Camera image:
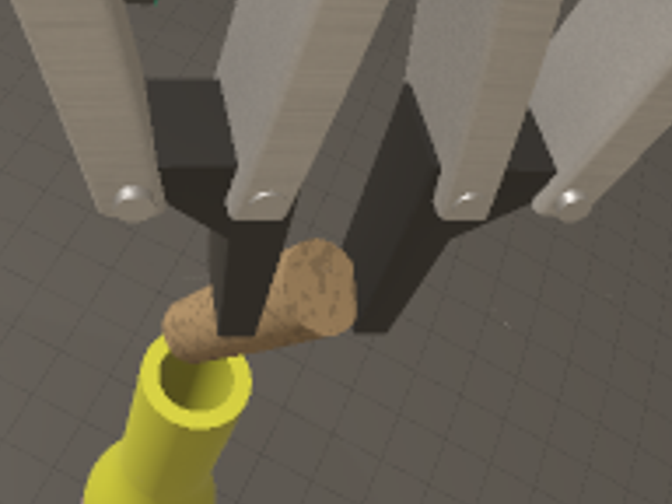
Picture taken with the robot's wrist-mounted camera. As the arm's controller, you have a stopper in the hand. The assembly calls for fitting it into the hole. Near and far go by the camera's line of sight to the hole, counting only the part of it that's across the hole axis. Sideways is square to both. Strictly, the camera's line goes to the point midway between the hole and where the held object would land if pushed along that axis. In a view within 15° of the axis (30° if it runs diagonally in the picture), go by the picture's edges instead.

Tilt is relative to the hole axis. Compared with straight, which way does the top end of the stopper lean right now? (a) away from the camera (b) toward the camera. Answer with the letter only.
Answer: b
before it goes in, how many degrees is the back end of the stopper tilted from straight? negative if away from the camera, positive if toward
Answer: +10°
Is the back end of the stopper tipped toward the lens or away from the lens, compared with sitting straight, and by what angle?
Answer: Toward the lens, 10°
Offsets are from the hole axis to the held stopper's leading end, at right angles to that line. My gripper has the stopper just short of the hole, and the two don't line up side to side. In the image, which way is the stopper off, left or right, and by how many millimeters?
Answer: Left, 3.5 mm
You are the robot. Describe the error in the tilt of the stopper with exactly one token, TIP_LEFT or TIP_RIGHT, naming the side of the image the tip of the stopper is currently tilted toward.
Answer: TIP_LEFT
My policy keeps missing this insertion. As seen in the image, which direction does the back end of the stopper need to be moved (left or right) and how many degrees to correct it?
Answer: Left, 25 degrees
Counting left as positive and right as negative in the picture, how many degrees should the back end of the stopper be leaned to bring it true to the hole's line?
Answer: 25°
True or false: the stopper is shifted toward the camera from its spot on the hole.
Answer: False
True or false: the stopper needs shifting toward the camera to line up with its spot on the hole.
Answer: True
